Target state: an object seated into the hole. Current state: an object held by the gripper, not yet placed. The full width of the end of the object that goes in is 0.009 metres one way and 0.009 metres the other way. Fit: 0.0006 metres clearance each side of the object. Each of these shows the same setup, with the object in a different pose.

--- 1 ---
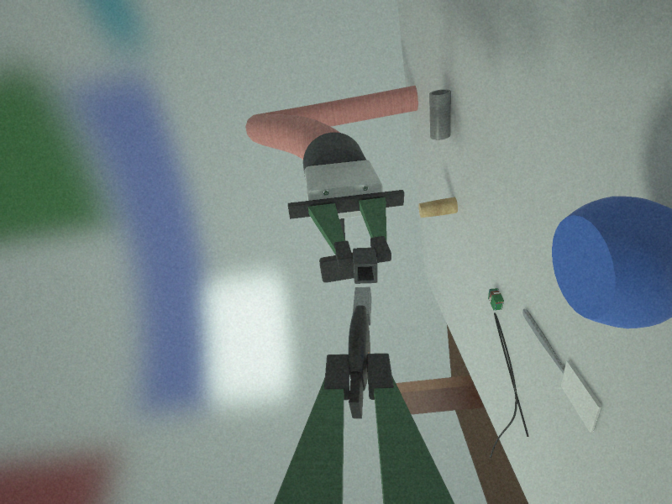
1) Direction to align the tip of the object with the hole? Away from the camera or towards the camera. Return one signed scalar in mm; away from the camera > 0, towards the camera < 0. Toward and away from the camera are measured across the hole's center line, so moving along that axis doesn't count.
0.8
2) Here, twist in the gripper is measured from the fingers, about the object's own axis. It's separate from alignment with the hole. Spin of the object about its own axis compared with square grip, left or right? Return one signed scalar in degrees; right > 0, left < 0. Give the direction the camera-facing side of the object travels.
-5
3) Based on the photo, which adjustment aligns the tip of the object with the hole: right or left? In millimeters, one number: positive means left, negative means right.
-2.6
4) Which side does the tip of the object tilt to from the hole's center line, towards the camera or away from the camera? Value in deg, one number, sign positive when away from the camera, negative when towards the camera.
-10
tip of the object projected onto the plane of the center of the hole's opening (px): (361, 273)

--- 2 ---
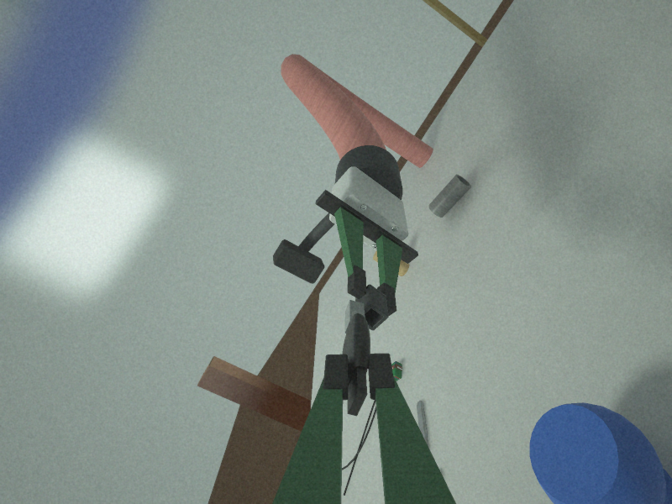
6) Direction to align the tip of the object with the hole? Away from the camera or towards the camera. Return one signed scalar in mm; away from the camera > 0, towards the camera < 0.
9.4
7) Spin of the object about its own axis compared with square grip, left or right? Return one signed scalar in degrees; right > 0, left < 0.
20
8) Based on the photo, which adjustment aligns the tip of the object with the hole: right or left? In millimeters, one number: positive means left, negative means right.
-10.6
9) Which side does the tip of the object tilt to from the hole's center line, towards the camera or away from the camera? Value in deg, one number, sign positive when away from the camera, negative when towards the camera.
3
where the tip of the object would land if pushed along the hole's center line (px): (354, 306)

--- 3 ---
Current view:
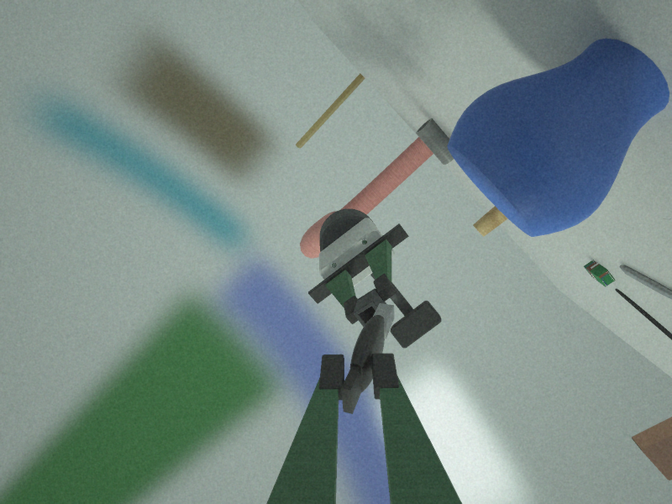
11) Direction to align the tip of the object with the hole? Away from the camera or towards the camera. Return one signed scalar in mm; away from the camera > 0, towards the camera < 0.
8.0
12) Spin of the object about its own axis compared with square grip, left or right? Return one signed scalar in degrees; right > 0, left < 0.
-2
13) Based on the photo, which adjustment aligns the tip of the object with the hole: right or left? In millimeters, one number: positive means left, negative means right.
9.8
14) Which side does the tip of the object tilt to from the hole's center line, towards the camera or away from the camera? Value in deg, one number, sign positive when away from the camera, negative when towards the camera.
-11
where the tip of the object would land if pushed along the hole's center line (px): (387, 307)

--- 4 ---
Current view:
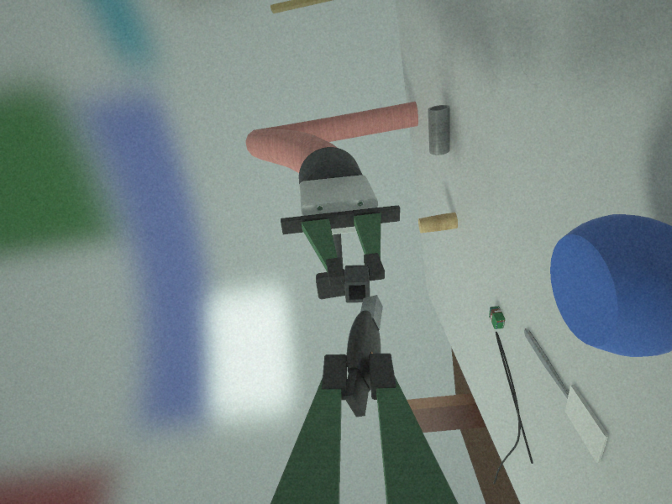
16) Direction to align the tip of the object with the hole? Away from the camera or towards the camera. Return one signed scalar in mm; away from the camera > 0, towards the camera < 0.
-1.8
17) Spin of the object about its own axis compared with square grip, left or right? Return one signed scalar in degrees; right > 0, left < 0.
-22
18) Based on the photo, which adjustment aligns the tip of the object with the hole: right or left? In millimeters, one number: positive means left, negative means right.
9.1
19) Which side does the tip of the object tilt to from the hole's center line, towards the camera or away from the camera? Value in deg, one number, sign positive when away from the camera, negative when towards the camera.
-4
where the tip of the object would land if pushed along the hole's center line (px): (372, 293)

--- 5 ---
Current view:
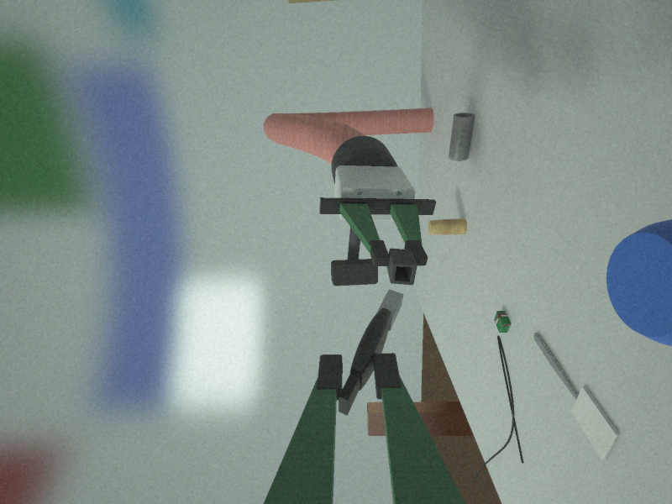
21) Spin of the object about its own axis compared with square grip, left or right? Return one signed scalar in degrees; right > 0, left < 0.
4
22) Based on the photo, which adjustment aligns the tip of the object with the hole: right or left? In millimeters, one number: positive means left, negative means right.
-8.2
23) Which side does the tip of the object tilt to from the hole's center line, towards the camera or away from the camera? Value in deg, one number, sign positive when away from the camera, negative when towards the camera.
-6
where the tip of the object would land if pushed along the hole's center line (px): (390, 276)

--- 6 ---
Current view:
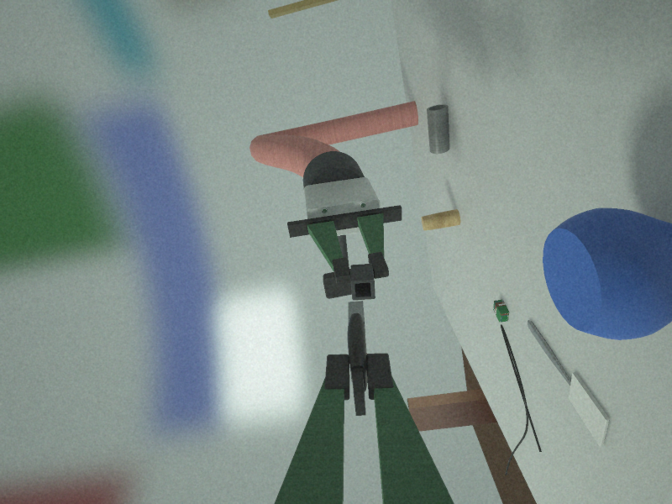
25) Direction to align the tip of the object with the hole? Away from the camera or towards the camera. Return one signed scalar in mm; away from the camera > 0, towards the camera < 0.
-0.2
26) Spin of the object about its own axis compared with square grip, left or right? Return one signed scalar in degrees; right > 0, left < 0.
-3
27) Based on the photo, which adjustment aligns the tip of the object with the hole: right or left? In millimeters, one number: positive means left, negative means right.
-5.1
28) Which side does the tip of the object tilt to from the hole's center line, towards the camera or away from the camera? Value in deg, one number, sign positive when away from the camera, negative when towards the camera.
0
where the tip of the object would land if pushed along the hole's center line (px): (355, 290)

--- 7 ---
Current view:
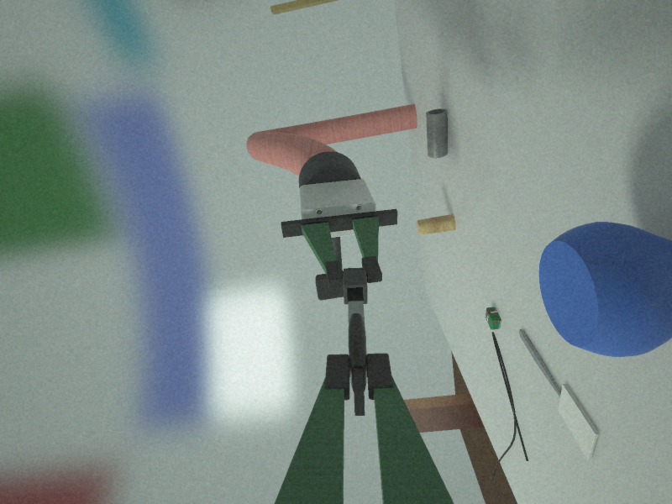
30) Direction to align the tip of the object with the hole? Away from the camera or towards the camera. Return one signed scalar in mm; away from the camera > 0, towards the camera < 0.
0.0
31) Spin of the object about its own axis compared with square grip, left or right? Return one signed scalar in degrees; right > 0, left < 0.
0
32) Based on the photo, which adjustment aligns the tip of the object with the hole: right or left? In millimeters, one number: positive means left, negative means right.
0.0
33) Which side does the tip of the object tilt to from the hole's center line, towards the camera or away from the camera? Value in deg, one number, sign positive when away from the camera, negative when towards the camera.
0
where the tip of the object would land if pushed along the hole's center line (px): (355, 294)

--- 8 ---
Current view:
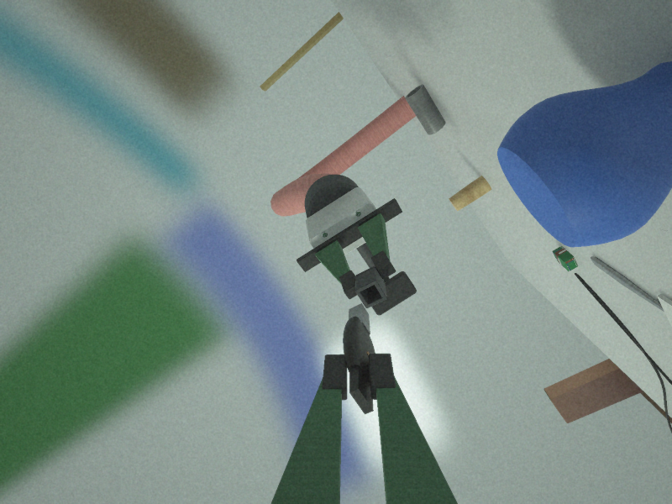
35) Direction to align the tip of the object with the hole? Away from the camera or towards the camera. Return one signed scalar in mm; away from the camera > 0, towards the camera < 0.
-5.7
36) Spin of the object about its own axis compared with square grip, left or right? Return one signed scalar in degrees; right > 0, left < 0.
-27
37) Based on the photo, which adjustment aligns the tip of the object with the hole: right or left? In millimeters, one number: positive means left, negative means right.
-7.8
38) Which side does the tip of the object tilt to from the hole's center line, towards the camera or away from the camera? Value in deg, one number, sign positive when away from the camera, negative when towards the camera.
0
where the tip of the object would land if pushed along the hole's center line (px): (359, 302)
